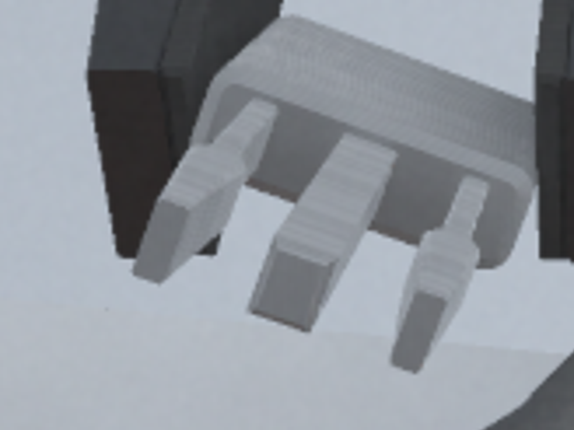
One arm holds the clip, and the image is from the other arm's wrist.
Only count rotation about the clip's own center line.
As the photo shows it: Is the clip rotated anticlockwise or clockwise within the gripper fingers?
clockwise

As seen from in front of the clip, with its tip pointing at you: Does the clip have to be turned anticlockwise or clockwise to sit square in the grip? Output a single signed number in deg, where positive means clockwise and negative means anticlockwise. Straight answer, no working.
-20

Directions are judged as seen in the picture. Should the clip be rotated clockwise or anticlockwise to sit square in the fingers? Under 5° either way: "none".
anticlockwise

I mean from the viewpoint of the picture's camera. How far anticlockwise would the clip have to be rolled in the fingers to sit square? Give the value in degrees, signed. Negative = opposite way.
+20
